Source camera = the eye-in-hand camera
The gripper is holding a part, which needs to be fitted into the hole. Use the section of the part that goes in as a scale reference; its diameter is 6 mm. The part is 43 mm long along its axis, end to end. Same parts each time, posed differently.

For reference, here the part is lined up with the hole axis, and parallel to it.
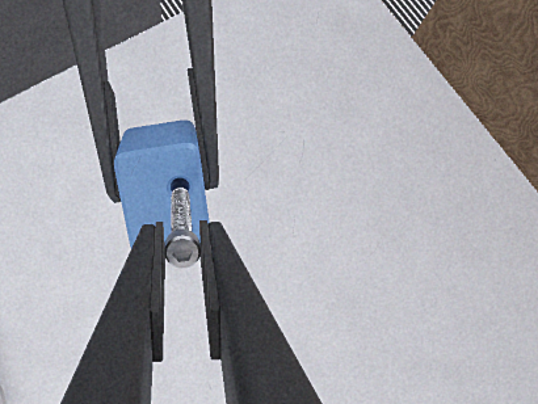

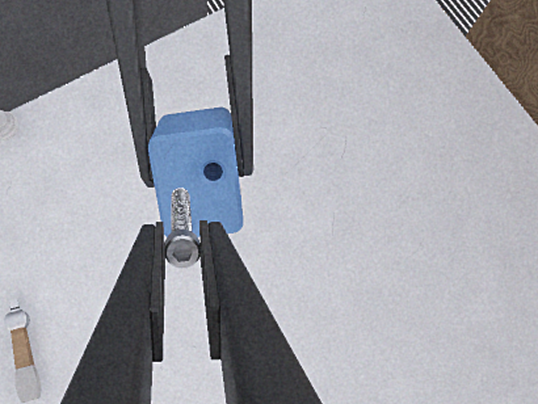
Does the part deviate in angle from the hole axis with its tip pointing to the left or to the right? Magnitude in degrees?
Left, 4°
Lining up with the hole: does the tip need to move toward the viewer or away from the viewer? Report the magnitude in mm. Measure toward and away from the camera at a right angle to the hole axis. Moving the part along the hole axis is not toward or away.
Toward, 5.6 mm
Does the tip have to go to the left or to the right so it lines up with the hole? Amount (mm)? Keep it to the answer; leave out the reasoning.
Right, 9.8 mm
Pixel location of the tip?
[180, 196]
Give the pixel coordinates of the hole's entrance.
[213, 172]
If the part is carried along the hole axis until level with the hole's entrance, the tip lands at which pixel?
[182, 185]
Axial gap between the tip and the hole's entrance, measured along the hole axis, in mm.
11.0 mm

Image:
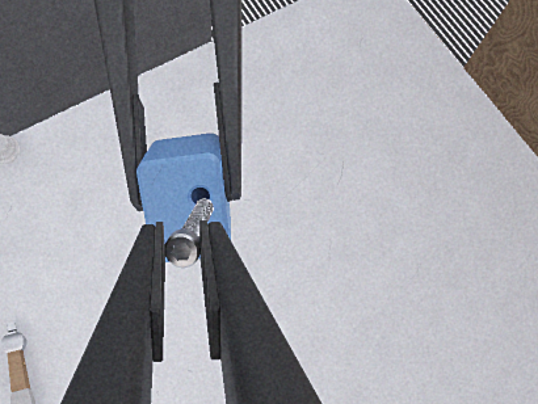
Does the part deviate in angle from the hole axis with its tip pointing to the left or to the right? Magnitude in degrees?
Right, 6°
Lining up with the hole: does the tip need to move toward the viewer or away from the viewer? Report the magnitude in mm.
Away, 0.6 mm
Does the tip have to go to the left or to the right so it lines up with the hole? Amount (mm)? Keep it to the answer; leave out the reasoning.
Left, 2.0 mm
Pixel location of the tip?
[204, 207]
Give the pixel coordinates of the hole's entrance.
[200, 197]
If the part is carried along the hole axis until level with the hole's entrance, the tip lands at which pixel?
[206, 196]
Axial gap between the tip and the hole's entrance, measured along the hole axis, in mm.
11.5 mm

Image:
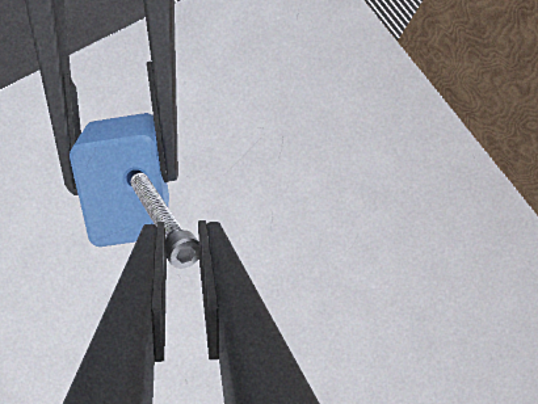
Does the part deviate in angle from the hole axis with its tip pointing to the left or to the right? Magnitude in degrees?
Left, 20°
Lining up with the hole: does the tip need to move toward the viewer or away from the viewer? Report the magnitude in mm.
Away, 4.1 mm
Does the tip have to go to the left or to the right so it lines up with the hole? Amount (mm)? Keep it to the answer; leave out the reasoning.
Left, 1.2 mm
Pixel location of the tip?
[139, 180]
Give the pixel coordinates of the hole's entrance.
[135, 179]
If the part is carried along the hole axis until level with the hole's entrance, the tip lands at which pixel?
[141, 169]
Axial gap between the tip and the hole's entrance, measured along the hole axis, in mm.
12.6 mm

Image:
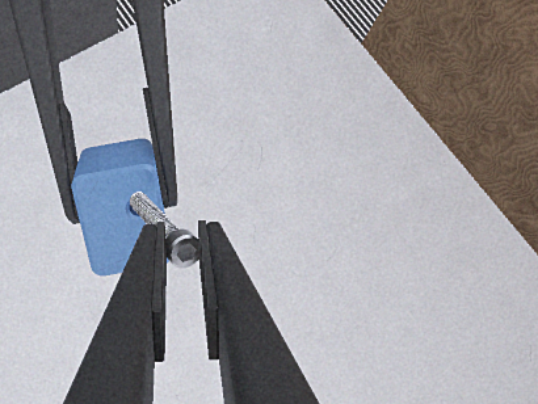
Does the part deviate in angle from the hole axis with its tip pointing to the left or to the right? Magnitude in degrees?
Left, 16°
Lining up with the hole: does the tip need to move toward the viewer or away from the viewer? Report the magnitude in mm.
Away, 6.2 mm
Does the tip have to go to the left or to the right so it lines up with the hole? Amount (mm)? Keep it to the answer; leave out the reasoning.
Right, 0.2 mm
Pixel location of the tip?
[138, 200]
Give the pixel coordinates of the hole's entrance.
[138, 208]
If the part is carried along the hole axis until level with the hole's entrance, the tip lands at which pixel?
[137, 191]
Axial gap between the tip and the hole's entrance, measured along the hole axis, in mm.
8.5 mm

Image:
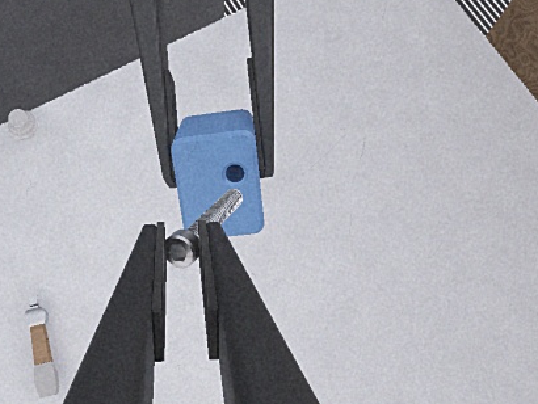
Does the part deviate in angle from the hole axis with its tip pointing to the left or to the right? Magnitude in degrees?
Right, 19°
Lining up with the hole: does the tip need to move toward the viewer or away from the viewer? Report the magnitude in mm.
Toward, 2.3 mm
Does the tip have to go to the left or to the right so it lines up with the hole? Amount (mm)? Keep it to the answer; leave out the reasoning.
0.0 mm
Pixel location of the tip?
[234, 196]
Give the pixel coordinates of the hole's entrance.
[234, 174]
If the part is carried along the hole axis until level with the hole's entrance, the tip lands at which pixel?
[234, 180]
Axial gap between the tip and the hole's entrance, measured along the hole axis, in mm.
16.4 mm

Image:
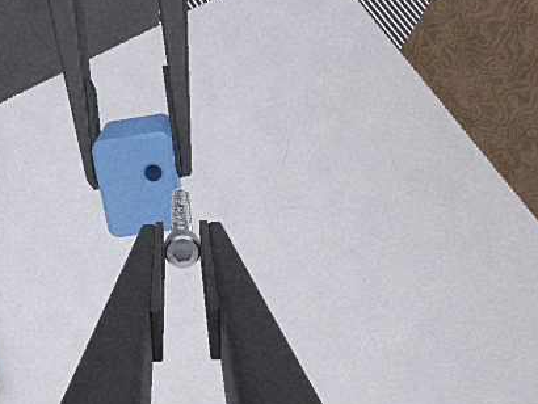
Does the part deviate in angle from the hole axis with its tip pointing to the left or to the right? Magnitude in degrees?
0°
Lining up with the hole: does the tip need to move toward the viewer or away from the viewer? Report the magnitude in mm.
Away, 0.7 mm
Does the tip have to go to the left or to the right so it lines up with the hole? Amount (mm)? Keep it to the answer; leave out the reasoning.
Left, 9.8 mm
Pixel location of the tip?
[180, 196]
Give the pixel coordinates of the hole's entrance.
[153, 174]
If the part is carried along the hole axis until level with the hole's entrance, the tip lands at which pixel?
[179, 173]
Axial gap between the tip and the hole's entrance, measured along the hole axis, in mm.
25.2 mm

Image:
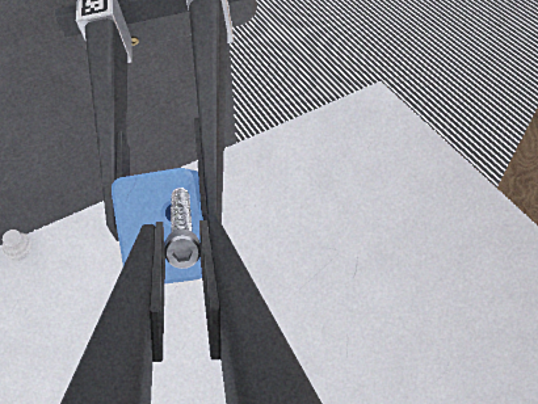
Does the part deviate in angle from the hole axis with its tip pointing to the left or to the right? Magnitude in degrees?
Left, 9°
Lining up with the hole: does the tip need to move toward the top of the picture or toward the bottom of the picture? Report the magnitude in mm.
Down, 6.0 mm
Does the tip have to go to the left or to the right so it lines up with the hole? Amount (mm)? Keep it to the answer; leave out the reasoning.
Left, 3.1 mm
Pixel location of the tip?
[180, 196]
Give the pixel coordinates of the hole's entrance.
[174, 213]
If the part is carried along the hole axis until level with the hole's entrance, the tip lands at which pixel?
[183, 195]
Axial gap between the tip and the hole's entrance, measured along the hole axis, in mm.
Hard to tell when looking along the axis: roughly 0 to 14 mm. A look from the side would help.
